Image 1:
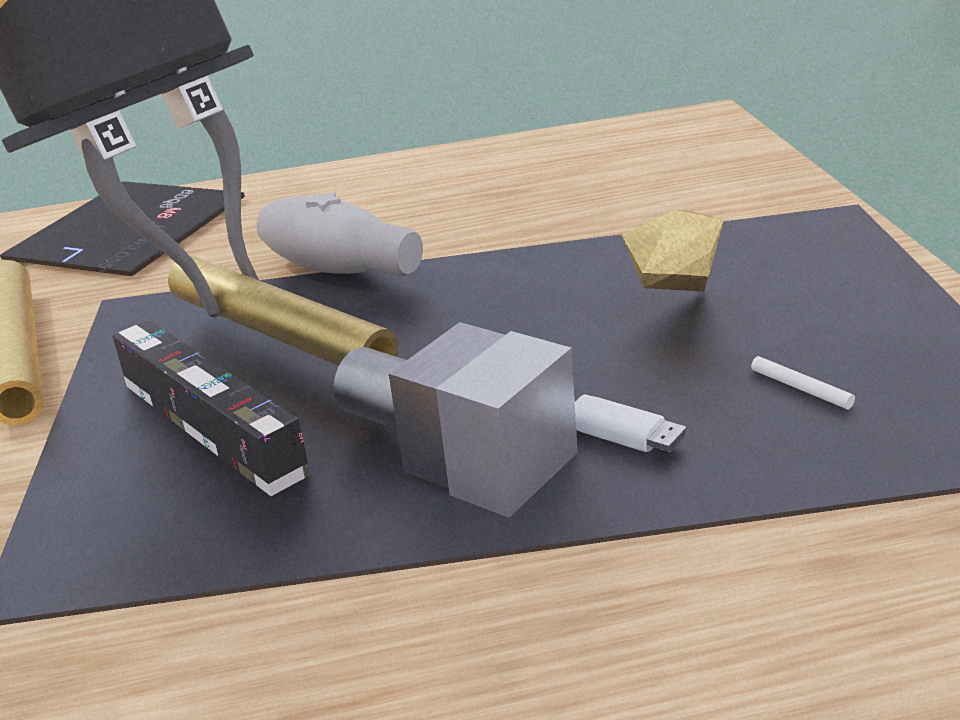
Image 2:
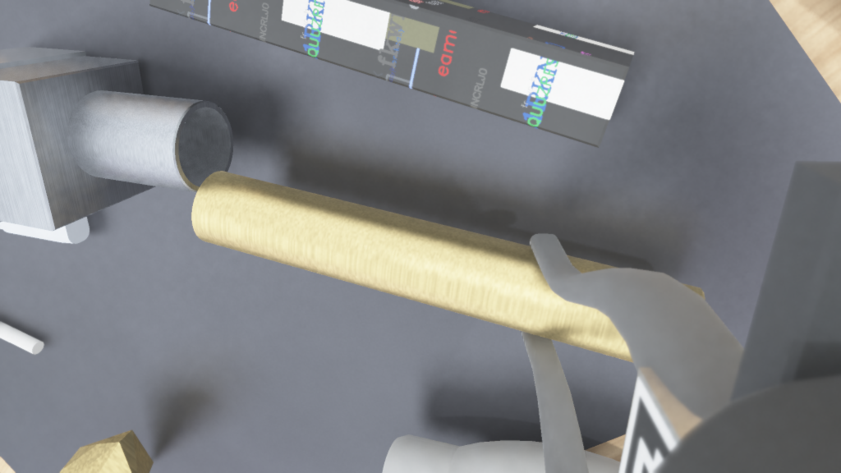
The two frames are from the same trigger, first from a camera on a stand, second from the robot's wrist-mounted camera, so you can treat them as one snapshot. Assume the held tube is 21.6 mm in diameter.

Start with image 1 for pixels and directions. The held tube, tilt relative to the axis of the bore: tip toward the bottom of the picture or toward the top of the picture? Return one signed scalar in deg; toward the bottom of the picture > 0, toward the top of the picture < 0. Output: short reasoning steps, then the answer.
Tip at (379, 354)
50 mm back along its center line: (300, 322)
If it were straight, that would be at (292, 327)
The difference has a component of 6.7 px toward the top of the picture
At about 2.31 px/mm, that's 6.7 / 2.31 = 2.9 mm
Its back end leans asin(2.9 / 50) = 3° that way, so its tip points toward the bottom of the picture
Final answer: 3

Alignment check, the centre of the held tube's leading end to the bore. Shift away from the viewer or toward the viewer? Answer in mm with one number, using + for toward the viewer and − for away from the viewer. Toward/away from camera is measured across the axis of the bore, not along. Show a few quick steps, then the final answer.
Image 1: tip at (379, 354), bore at (356, 379)
Image 2: tip at (215, 206), bore at (206, 147)
Let g be the gap along the axis, d the offset away from image 1's camera, and s the offset downward in image 1
s ≈ -12.4 mm
In image 1 it looks -5.9 mm out along the axis: 0.78 g - 0.63 d - 0.01 s = -5.9
In image 2 it looks 4.2 mm out along the axis: 0.79 g + 0.53 d + 0.32 s = 4.2
Solving: g = 2.1 mm, d = 12.2 mm
Final answer: 12.2

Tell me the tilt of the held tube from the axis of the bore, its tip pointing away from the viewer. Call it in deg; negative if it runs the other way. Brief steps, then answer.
Tip at (379, 354)
50 mm back along its center line: (300, 322)
If it were straight, that would be at (292, 327)
The difference has a component of 5.9 px away from the viewer
At about 1.58 px/mm, that's 5.9 / 1.58 = 3.7 mm
Its back end leans asin(3.7 / 50) = 4° that way, so its tip points toward the viewer
Final answer: -4
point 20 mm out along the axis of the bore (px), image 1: (319, 366)
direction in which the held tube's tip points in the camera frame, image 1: [0.74, 0.28, -0.61]
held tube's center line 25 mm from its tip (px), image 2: (290, 226)
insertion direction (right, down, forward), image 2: [-0.94, -0.15, 0.30]
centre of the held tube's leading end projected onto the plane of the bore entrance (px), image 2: (209, 205)
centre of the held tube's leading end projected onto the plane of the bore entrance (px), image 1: (383, 355)

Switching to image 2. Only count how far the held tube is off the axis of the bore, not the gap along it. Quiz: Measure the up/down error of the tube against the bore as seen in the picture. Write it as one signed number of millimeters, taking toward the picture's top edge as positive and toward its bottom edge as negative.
-16.6 mm

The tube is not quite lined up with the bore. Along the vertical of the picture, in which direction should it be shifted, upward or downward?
Upward

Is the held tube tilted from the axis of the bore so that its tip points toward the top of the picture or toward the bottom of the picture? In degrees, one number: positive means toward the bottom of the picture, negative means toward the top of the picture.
-5

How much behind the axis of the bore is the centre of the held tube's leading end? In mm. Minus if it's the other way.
5.0

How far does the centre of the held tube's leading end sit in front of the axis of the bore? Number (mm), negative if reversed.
-5.0
